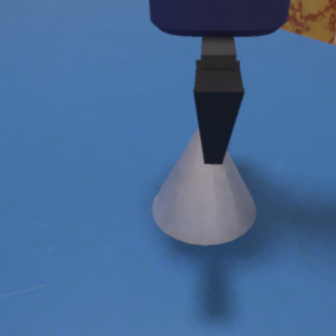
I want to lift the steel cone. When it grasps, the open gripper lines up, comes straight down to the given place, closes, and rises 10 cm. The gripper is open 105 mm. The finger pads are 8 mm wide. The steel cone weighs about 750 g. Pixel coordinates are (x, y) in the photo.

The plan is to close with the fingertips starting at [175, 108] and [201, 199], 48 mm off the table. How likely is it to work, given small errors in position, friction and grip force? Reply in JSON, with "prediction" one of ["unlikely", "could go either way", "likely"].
{"prediction": "unlikely"}
